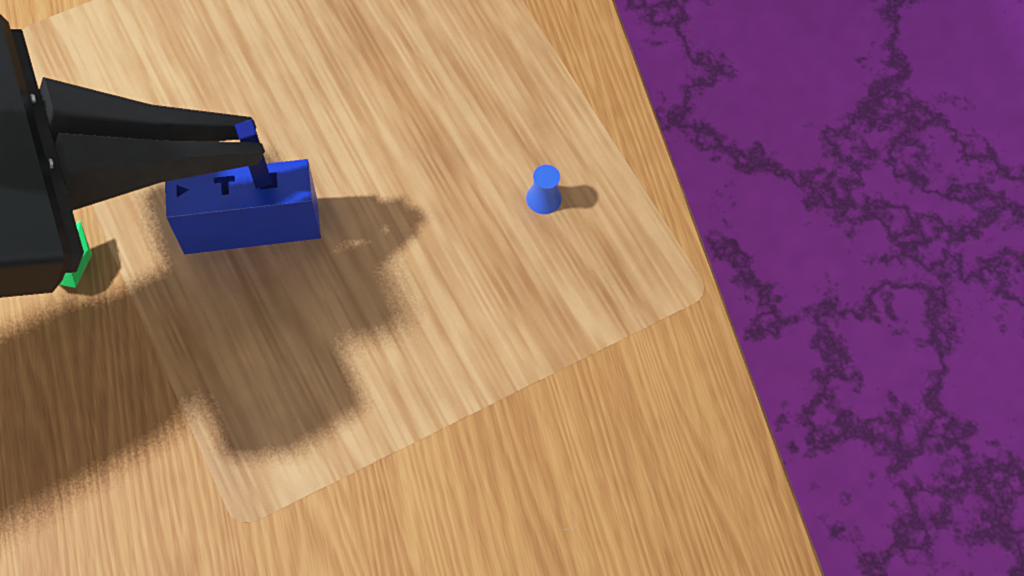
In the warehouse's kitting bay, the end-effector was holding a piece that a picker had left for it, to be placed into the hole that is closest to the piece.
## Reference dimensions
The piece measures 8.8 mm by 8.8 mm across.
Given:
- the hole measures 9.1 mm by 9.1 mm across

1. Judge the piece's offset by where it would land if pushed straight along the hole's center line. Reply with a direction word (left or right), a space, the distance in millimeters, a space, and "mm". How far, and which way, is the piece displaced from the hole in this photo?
left 2.9 mm
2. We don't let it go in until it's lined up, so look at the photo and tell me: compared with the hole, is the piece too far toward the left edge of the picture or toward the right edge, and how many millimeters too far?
Toward the left edge, 2.9 mm
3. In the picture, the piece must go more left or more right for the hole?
More right
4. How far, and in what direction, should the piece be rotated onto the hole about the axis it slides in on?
13 degrees clockwise
